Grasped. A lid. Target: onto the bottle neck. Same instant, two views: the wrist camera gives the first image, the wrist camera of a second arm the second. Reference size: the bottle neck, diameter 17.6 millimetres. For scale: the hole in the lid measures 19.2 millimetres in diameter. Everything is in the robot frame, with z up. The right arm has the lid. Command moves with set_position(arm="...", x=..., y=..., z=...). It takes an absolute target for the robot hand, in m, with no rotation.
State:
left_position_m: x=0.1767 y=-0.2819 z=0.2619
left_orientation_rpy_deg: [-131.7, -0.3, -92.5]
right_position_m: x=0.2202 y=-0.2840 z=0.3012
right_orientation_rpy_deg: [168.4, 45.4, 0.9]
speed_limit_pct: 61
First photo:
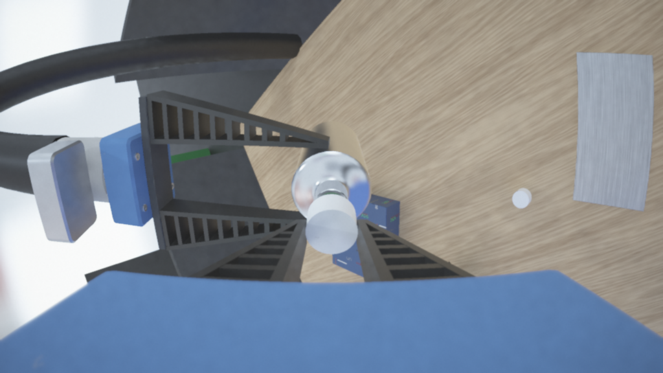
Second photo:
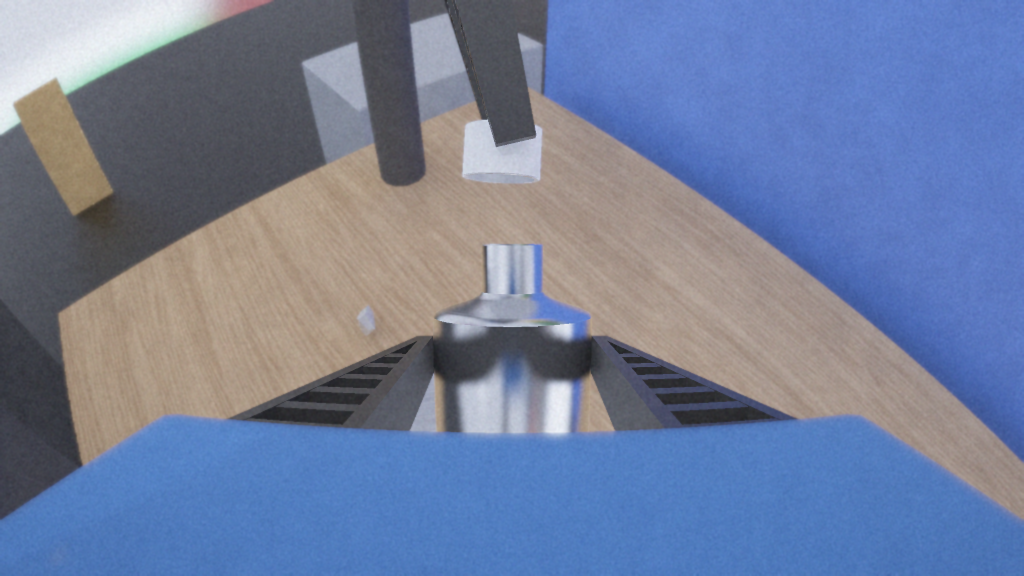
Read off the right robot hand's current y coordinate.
-0.2840

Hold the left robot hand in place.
set_position(arm="left", x=0.1767, y=-0.2819, z=0.2619)
